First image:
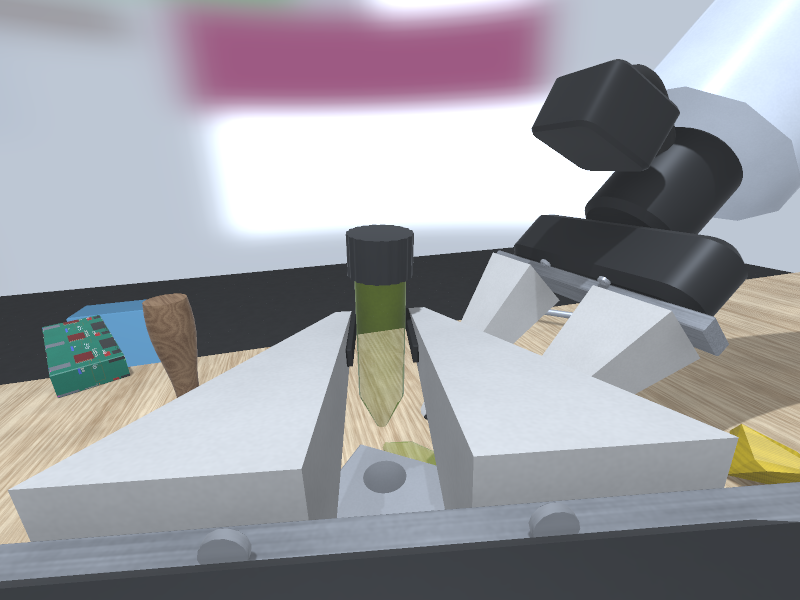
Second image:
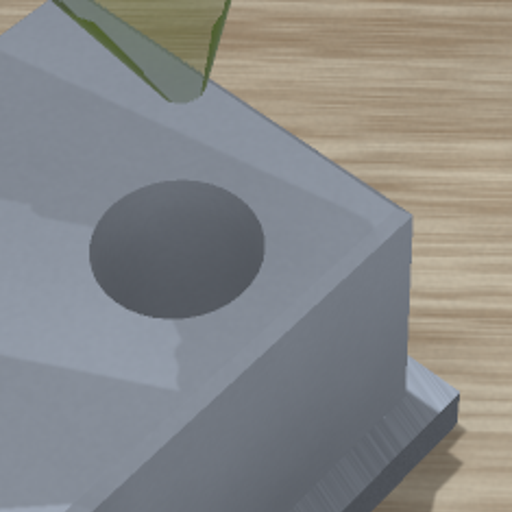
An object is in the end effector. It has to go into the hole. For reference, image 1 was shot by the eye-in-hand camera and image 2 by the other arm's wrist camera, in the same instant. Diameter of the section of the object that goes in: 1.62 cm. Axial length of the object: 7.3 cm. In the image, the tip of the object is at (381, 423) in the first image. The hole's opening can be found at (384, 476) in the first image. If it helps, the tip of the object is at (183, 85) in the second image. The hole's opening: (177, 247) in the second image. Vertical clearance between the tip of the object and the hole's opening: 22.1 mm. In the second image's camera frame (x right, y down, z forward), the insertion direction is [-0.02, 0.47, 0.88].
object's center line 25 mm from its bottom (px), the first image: (381, 367)
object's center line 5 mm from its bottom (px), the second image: (169, 40)
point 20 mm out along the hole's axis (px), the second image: (150, 96)
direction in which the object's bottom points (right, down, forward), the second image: [0.08, 0.45, 0.89]
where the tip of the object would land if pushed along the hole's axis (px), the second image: (208, 253)
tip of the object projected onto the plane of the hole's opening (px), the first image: (384, 470)
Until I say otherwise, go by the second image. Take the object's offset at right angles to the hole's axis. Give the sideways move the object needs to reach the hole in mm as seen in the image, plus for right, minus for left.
-2.8 mm
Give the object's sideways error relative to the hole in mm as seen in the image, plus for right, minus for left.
+2.8 mm
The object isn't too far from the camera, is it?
No, it isn't.
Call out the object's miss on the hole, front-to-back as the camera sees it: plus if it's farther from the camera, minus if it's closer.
-1.3 mm
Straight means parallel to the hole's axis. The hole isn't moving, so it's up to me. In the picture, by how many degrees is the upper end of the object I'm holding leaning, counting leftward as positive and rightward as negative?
6.1°
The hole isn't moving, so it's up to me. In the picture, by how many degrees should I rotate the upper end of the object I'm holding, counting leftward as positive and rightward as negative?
-6.1°
